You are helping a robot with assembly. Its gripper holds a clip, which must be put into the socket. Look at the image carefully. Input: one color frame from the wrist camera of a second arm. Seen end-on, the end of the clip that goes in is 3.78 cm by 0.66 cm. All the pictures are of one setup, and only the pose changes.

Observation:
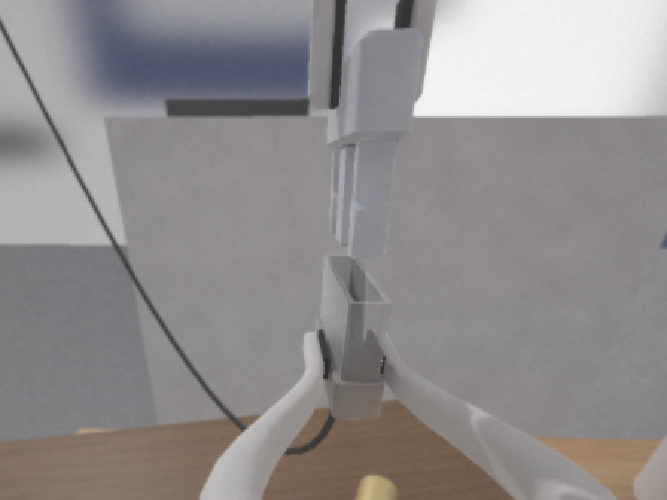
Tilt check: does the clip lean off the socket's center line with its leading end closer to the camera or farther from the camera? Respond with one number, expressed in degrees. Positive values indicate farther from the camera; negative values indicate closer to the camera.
-4
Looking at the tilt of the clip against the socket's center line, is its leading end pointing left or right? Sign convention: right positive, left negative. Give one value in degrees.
2
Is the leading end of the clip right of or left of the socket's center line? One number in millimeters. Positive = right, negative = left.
-0.9
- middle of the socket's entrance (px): (352, 275)

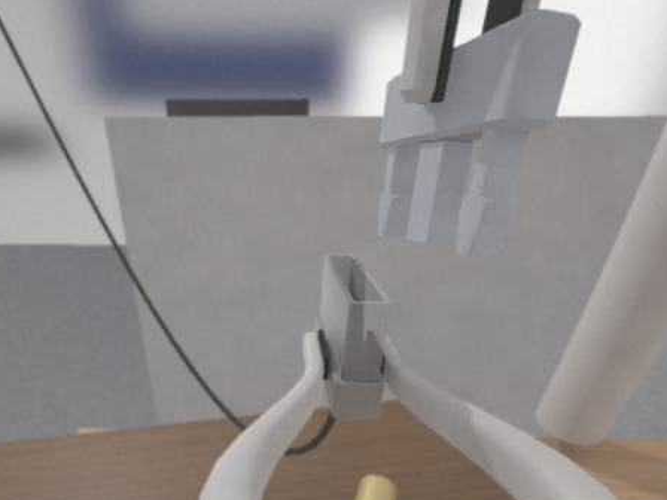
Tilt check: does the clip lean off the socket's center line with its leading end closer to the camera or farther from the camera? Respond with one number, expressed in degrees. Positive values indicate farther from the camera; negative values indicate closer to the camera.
-7
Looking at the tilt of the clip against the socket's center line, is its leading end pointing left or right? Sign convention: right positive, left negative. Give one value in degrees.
0
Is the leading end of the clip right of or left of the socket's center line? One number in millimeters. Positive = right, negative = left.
16.6
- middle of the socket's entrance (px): (352, 275)

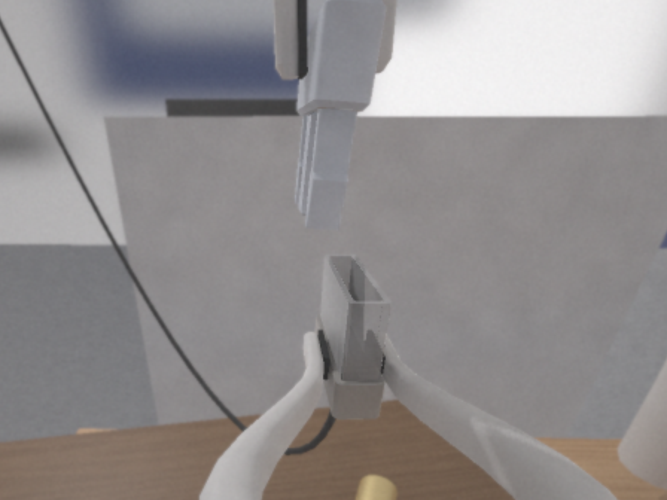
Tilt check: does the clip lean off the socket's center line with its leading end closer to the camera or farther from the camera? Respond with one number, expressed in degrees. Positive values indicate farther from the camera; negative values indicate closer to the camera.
-1
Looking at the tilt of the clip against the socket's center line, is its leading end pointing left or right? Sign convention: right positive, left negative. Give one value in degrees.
-4
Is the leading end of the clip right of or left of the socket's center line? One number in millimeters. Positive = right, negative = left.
-11.0
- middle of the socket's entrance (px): (352, 275)

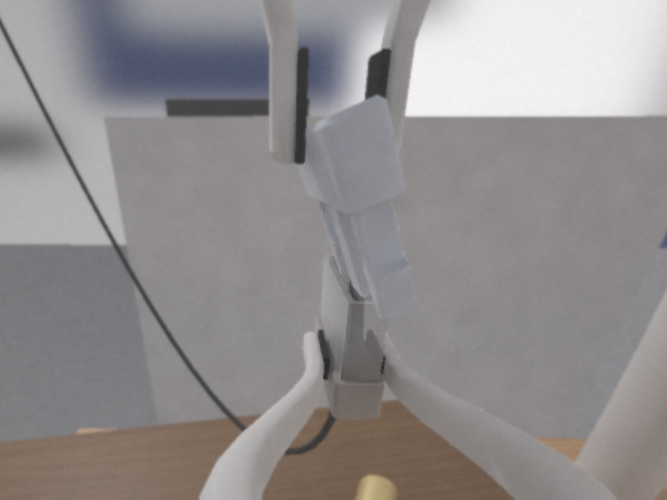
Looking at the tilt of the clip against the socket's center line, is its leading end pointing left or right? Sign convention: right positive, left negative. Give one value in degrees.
21
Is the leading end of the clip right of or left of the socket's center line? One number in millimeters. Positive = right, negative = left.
5.0
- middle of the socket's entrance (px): (352, 275)

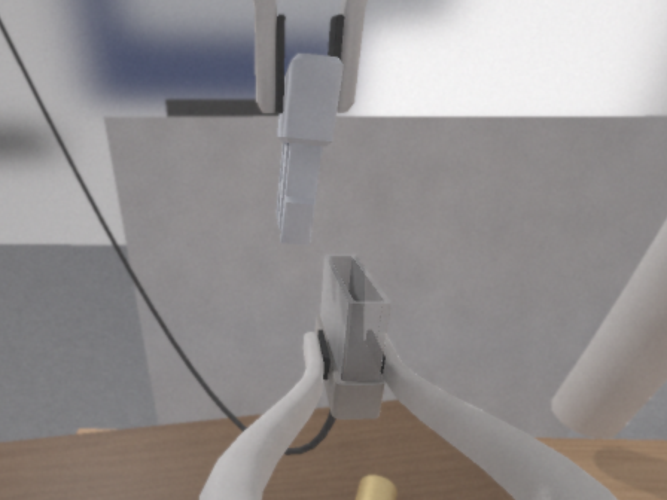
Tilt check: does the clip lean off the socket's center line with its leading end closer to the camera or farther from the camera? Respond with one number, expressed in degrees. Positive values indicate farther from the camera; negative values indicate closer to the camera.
-1
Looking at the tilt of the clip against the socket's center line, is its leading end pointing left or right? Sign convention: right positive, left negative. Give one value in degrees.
-5
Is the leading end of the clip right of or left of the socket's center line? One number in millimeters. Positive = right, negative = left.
-17.4
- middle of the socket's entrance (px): (352, 275)

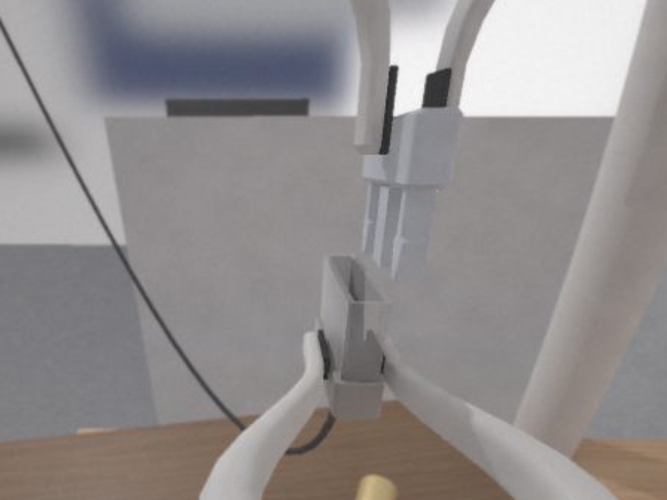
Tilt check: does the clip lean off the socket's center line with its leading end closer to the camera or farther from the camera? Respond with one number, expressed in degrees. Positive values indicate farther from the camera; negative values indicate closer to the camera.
-3
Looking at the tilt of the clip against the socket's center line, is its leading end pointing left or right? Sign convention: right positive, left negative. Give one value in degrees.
1
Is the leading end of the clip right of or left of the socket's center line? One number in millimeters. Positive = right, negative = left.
9.0
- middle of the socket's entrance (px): (352, 275)

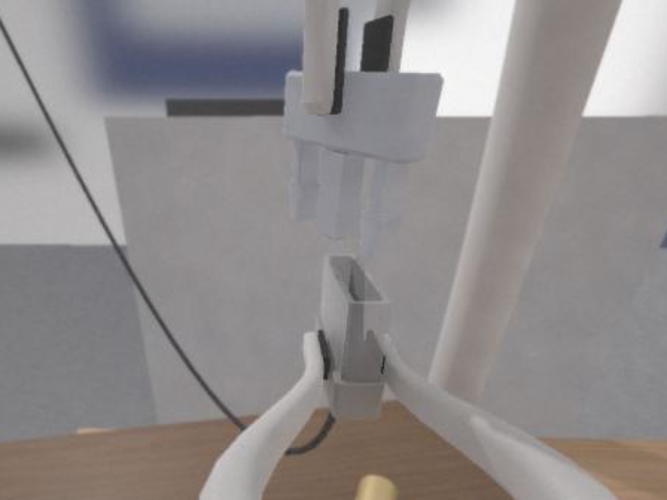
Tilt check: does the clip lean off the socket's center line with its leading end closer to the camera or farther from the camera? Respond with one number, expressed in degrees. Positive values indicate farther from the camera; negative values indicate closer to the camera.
6
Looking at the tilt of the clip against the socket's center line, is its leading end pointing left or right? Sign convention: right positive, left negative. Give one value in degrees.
-2
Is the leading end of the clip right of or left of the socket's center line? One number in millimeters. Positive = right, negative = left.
-5.6
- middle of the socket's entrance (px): (352, 275)
